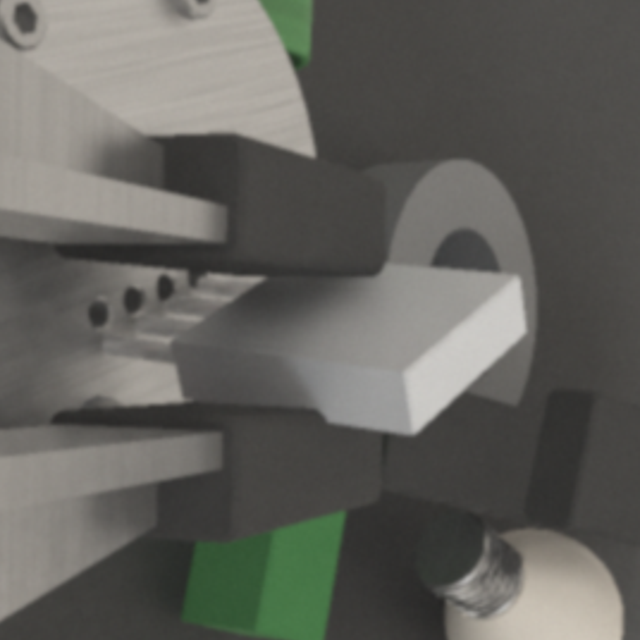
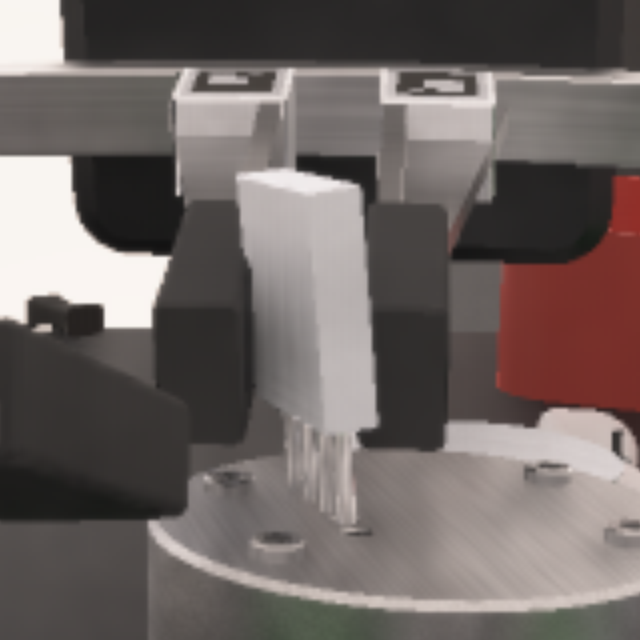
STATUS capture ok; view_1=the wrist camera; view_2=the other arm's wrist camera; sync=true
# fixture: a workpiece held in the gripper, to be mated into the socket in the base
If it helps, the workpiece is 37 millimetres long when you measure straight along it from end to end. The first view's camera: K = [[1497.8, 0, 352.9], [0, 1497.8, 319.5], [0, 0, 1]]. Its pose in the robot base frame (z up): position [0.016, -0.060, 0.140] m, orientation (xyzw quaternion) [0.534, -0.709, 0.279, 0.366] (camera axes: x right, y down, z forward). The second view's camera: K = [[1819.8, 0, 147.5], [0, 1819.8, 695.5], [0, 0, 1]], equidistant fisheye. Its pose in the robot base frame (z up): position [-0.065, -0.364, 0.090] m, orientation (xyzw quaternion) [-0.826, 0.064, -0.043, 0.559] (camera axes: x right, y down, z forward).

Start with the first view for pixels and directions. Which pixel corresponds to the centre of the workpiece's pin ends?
(157, 314)
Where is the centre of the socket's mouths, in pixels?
(151, 293)
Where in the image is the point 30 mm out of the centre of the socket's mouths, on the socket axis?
(390, 289)
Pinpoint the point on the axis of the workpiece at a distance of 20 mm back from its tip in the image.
(315, 333)
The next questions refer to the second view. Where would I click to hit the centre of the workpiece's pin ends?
(321, 505)
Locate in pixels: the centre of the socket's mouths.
(340, 513)
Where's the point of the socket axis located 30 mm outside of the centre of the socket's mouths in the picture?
(347, 251)
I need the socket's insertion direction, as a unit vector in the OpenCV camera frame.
[0.00, 0.93, 0.37]
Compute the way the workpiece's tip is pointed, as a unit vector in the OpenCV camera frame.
[0.10, 0.92, 0.39]
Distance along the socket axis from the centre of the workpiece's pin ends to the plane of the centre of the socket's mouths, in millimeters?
1 mm
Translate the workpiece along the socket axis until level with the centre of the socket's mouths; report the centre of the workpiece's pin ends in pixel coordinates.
(321, 512)
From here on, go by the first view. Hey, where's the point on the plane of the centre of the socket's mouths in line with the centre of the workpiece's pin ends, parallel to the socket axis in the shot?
(151, 314)
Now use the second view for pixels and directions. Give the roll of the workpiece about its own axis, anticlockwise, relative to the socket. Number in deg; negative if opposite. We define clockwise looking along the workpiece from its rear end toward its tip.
8
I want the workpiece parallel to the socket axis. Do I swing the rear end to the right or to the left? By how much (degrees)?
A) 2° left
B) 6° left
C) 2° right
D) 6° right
D
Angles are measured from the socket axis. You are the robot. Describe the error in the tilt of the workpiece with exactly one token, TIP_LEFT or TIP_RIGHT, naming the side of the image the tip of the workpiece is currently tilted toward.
TIP_RIGHT
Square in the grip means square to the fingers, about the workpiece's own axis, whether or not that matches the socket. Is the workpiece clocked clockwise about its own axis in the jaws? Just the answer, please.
no
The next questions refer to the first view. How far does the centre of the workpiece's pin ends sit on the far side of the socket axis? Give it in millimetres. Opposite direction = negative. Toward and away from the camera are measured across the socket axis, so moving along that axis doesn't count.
0
